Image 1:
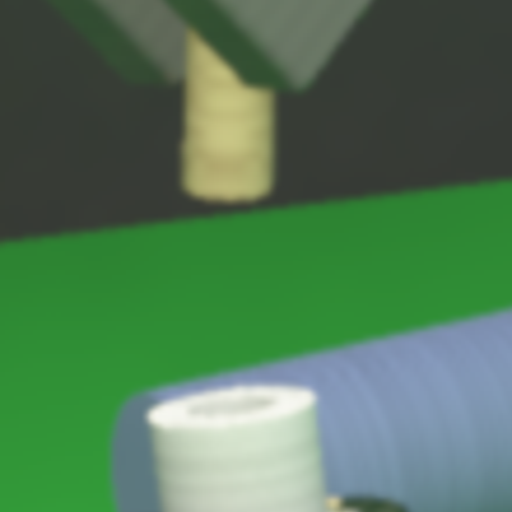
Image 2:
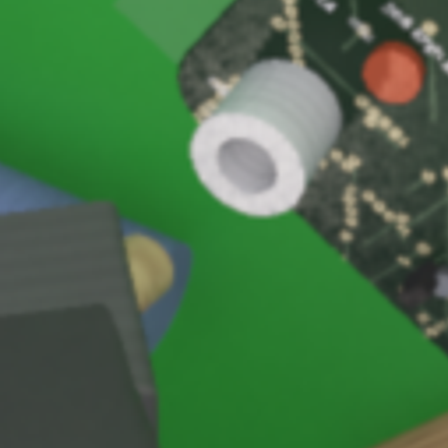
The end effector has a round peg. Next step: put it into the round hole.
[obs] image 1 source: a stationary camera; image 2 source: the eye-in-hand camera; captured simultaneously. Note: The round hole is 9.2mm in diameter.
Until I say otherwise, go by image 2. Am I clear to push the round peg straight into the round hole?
No. Swing the round peg's back end 7.0° right and 9.7° away from the camera, pivoting on its tip. Shift the round peg 2.5 mm right and 2.8 mm toward the camera. Then guide it straight in.

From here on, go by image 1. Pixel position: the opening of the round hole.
(231, 406)

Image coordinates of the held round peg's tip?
(227, 186)

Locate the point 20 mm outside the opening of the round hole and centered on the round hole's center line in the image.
(206, 207)

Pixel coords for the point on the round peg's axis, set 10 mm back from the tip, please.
(229, 87)

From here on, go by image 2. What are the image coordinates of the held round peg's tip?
(143, 266)

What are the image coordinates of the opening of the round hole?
(246, 165)

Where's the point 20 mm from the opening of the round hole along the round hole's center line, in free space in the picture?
(174, 260)

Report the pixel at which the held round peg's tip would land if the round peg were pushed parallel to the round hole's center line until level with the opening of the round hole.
(223, 166)

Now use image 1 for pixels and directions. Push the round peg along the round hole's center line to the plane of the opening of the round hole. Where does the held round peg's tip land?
(253, 398)

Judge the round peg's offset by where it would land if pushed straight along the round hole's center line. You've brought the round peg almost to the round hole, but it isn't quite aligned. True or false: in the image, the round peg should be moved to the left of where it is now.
True

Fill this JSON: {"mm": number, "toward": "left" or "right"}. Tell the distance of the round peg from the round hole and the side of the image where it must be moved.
{"mm": 2.3, "toward": "left"}
